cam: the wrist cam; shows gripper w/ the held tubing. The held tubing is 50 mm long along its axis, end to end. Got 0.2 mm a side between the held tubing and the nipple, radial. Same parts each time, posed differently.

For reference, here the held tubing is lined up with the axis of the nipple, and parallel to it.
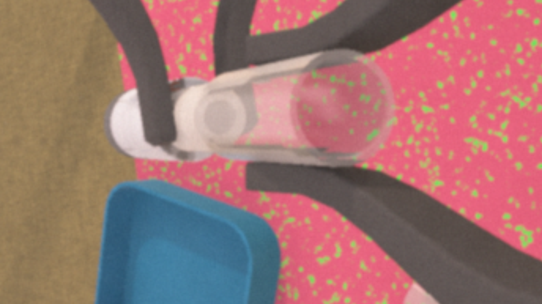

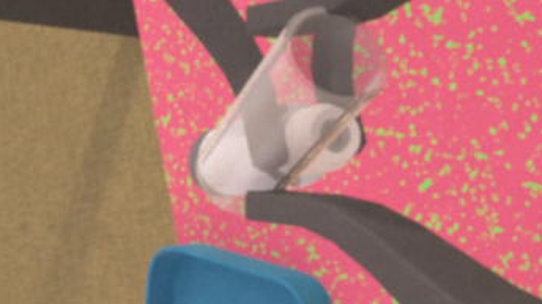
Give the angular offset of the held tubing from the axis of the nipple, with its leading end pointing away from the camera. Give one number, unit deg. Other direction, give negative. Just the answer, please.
-5
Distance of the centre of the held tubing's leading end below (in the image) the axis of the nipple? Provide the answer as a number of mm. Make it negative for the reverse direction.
4
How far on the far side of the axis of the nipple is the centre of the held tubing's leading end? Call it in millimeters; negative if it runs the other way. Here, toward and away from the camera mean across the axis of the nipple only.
-28
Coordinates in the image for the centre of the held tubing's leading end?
[238, 174]
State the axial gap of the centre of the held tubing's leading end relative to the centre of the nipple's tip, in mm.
4

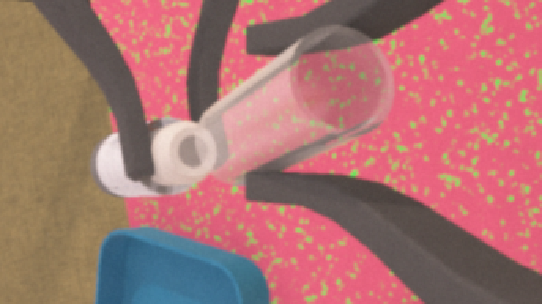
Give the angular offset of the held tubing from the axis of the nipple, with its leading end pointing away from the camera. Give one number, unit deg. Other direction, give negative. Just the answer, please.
-2
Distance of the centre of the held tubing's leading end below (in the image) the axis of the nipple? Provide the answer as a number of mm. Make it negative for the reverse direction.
0
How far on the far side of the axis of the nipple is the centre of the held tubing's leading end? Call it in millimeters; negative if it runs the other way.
0
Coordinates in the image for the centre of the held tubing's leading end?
[236, 142]
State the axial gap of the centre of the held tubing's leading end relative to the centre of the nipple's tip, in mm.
31

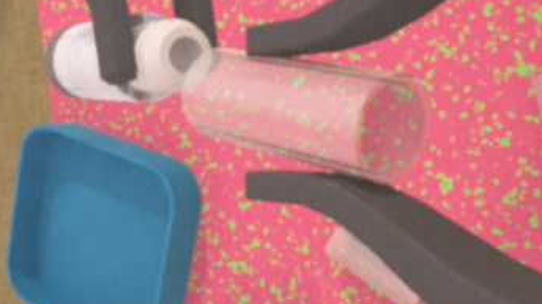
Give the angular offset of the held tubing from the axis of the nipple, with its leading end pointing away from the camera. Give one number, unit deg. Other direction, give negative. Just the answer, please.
-12
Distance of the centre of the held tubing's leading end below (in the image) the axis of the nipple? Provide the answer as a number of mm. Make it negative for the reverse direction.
8
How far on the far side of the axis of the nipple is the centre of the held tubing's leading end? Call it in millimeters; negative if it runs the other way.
5
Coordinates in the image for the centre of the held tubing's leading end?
[216, 92]
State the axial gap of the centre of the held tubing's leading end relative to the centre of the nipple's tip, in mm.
5

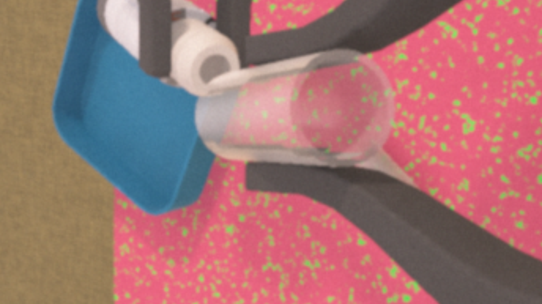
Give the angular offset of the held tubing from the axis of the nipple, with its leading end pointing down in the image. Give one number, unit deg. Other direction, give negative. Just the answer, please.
20
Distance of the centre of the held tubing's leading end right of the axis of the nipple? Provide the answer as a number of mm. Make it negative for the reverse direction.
-4
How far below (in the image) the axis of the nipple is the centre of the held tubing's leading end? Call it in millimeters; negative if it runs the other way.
4
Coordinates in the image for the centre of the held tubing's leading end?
[236, 115]
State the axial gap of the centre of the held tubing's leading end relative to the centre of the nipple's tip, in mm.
23

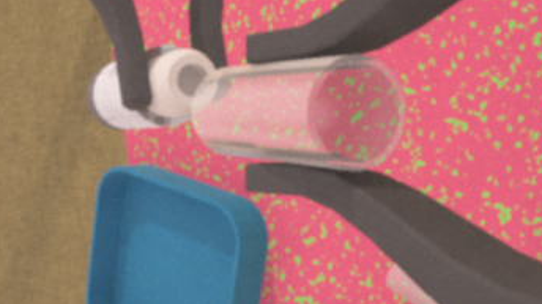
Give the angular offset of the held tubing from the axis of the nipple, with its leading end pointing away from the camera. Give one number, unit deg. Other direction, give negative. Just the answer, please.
-4
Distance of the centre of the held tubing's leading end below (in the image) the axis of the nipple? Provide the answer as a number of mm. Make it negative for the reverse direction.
9
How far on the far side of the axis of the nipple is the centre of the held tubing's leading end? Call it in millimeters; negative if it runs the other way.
1
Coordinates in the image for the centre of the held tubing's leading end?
[231, 110]
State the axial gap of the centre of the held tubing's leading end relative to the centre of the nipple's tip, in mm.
21

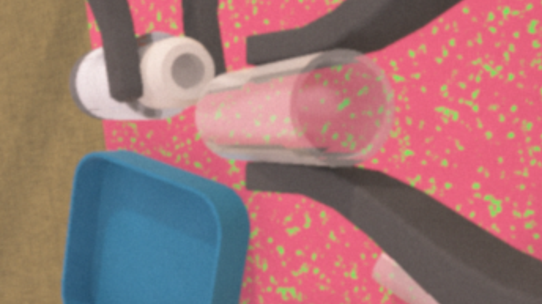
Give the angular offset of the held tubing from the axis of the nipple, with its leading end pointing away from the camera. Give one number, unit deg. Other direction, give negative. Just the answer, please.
2
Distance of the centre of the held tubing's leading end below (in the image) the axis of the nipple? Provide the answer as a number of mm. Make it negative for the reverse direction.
11
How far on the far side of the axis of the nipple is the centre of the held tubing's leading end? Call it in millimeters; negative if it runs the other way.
8
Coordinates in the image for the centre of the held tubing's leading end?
[236, 115]
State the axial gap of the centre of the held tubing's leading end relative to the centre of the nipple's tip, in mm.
7

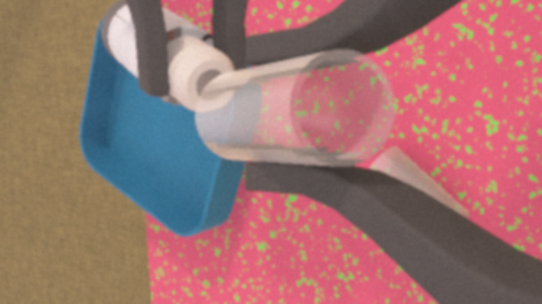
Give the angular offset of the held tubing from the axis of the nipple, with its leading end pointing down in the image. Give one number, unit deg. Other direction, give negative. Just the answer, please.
17
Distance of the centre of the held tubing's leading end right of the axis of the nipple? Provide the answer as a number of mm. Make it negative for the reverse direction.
-3
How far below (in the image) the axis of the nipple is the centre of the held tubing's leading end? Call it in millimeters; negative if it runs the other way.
1
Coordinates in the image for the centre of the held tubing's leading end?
[236, 115]
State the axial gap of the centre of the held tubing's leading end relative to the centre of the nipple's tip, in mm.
24
